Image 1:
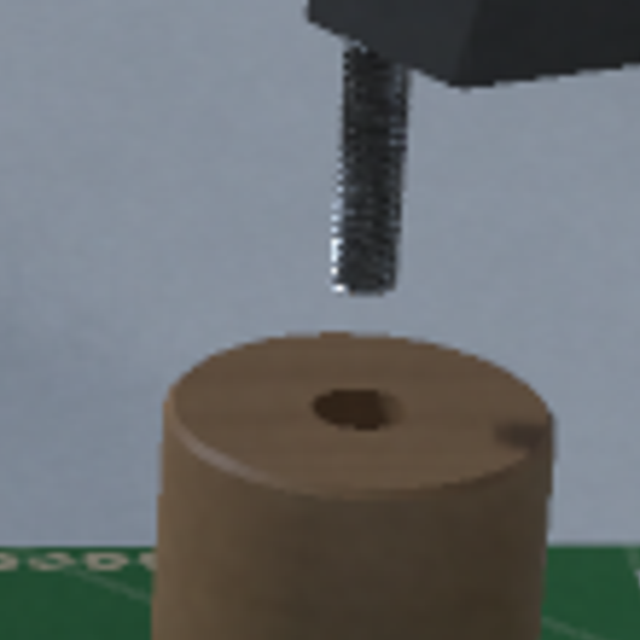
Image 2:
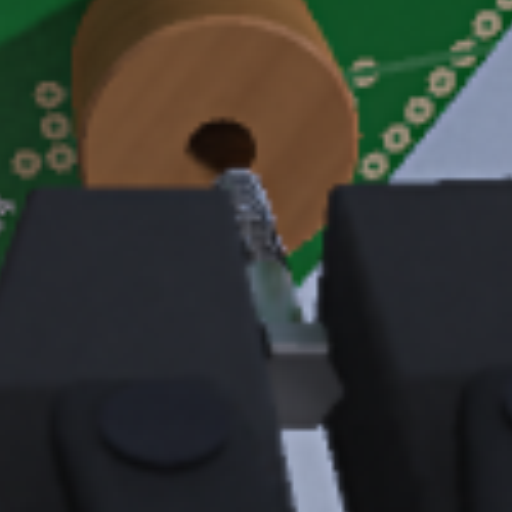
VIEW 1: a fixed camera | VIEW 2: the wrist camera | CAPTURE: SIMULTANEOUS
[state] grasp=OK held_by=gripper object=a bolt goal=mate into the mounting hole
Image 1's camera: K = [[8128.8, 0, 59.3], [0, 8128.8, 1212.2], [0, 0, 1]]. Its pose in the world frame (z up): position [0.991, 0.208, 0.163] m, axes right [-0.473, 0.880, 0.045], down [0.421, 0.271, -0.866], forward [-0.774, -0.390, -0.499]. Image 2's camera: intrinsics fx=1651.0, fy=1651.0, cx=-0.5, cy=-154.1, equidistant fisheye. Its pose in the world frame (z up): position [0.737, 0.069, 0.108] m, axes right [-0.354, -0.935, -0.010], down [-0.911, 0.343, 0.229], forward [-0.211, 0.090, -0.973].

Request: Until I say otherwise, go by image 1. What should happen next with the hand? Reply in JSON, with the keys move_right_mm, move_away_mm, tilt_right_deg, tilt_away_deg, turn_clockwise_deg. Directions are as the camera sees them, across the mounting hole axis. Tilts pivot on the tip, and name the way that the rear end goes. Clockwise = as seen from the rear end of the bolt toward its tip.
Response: {"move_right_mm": 0.3, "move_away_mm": -0.1, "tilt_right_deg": 0, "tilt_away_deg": 0, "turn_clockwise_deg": 0}

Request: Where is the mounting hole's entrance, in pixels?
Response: x=360, y=409

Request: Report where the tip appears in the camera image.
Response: x=363, y=284

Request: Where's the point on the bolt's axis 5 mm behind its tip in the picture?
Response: x=370, y=177

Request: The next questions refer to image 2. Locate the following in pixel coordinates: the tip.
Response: x=236, y=191

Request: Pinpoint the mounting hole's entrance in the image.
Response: x=220, y=151

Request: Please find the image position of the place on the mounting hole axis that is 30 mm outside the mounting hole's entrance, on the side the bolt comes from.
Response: x=297, y=425

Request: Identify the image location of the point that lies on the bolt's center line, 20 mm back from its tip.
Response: x=288, y=373

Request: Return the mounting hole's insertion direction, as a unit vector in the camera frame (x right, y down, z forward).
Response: [0.01, -0.23, 0.97]

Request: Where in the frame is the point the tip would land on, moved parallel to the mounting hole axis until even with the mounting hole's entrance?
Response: x=224, y=149

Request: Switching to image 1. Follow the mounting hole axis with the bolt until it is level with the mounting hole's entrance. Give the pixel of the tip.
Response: x=354, y=407

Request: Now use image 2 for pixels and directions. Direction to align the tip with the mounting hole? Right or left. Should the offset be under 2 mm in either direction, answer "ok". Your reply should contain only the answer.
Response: ok
